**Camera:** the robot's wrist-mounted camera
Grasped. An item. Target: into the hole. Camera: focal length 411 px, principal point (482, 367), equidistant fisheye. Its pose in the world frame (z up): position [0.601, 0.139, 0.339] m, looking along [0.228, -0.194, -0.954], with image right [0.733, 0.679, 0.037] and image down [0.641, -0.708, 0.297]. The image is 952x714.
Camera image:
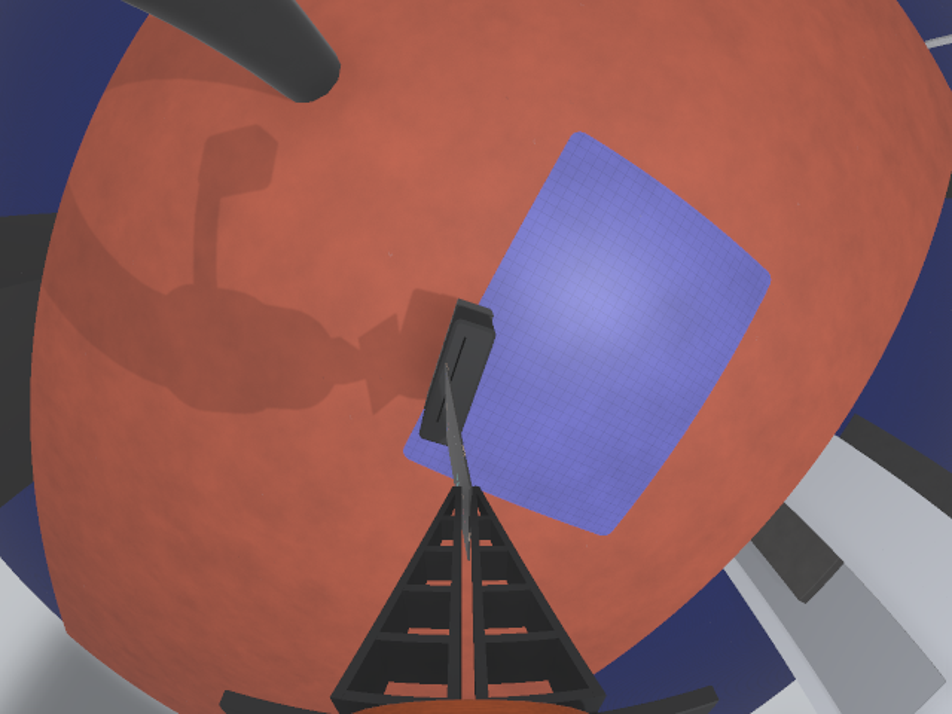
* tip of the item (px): (446, 401)
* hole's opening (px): (450, 381)
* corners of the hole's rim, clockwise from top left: (463, 338), (465, 339), (438, 420), (436, 420)
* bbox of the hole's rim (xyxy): [436, 338, 465, 420]
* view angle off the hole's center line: 19 degrees
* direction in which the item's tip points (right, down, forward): [-0.17, -0.54, 0.82]
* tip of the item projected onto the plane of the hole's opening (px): (447, 395)
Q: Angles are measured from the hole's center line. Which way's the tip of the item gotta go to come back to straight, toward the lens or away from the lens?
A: Away
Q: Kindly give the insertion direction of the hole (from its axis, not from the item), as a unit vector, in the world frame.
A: [0.00, 0.00, -1.00]
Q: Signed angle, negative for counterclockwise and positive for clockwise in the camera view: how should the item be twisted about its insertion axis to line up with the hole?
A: 18°
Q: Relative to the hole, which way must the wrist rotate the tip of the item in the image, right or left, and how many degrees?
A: Right, 10 degrees
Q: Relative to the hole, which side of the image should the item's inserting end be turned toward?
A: Right
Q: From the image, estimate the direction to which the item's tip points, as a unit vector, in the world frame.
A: [-0.29, 0.11, -0.95]
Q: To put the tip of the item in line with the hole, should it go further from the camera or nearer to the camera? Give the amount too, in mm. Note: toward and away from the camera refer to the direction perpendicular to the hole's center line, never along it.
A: nearer, 9.0 mm
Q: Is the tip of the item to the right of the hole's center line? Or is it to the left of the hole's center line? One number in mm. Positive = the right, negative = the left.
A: -1.0
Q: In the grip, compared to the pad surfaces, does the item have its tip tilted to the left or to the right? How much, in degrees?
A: left, 8 degrees
